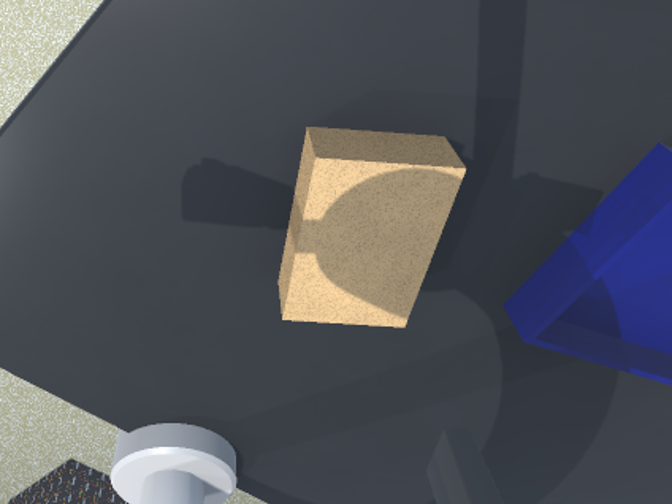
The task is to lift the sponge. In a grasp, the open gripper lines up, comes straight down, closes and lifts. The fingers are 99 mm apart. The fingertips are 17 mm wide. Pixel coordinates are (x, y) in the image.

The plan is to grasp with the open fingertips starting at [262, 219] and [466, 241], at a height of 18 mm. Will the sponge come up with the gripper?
Yes
